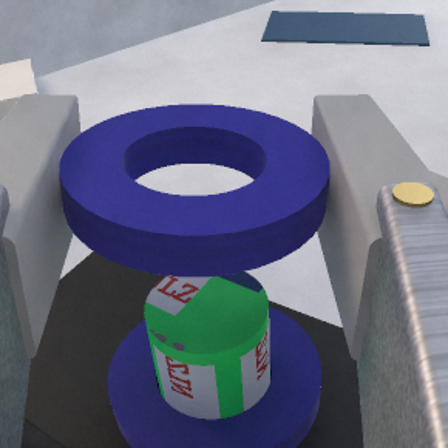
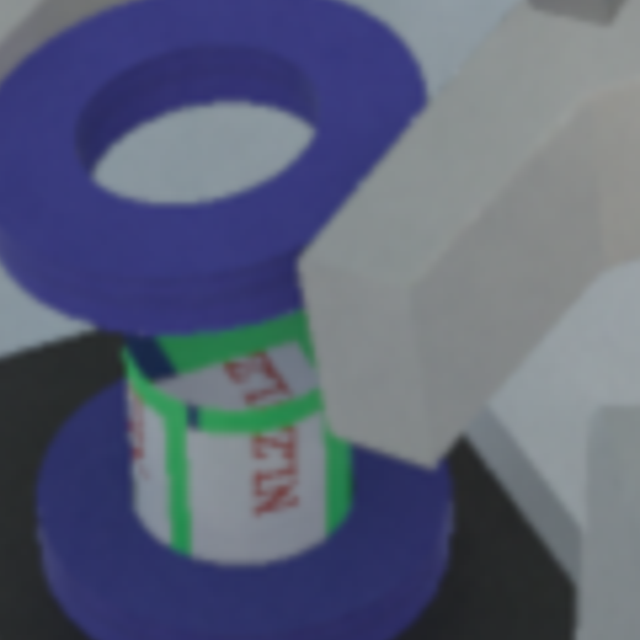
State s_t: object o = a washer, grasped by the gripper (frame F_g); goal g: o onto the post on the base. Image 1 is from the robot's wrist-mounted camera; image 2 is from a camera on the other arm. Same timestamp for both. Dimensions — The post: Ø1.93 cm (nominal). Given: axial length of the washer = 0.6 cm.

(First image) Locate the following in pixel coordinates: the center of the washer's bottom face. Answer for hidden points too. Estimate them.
(194,196)
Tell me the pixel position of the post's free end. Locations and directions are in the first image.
(206,306)
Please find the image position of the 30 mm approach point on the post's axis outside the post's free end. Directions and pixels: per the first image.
(188,145)
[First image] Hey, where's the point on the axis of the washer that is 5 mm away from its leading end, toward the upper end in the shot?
(194,166)
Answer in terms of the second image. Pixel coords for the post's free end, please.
(237,335)
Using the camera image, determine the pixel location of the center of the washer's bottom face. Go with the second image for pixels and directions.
(208,181)
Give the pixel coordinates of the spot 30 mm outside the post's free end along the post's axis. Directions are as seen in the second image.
(226,46)
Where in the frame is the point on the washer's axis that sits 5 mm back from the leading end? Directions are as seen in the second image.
(198,133)
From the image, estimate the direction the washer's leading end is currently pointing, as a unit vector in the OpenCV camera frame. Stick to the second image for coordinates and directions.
[0.17, 0.75, 0.64]
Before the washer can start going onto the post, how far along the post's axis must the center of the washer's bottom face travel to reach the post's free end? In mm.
19.0 mm
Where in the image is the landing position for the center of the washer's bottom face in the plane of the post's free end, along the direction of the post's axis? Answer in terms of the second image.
(216,359)
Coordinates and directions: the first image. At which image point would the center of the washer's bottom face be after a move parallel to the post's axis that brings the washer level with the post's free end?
(205,289)
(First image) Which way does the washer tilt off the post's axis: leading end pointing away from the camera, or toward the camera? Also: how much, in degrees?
Toward, 6 deg
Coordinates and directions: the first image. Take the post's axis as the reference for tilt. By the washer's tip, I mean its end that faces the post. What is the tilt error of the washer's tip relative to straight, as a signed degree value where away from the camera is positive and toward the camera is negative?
-6°
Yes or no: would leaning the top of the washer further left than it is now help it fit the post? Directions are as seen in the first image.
yes
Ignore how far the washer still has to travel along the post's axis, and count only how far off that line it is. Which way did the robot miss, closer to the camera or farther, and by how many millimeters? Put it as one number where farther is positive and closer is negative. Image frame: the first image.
+3.6 mm
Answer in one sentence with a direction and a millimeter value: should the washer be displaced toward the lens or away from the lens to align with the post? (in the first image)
It should be displaced 3.6 mm toward the lens.
